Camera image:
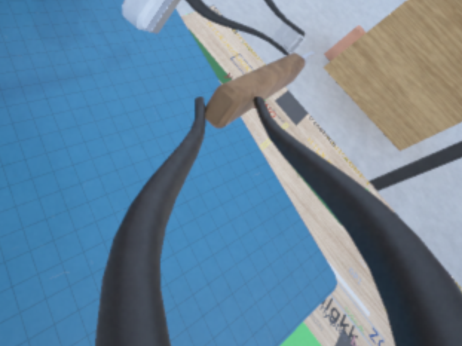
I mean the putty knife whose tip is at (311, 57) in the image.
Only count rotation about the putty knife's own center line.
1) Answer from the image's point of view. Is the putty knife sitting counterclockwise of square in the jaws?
No
